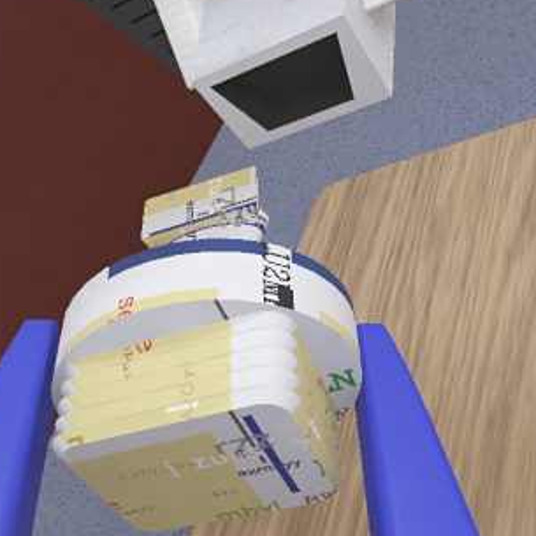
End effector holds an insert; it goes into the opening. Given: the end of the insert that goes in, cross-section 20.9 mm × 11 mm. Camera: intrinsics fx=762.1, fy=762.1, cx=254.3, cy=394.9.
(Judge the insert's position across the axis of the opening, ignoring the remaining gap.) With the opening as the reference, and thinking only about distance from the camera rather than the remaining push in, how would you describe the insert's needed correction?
Closer to the camera
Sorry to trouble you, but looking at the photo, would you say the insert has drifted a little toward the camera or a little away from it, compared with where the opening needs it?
away
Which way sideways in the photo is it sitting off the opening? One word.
left
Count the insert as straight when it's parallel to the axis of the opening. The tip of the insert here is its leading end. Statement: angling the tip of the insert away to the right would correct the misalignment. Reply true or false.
true
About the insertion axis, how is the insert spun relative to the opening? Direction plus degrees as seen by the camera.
CW 11.9°
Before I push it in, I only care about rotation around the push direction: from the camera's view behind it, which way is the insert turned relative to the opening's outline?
Clockwise
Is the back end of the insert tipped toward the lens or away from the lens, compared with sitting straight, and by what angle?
Toward the lens, 14.1°
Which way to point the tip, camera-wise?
Toward the camera.
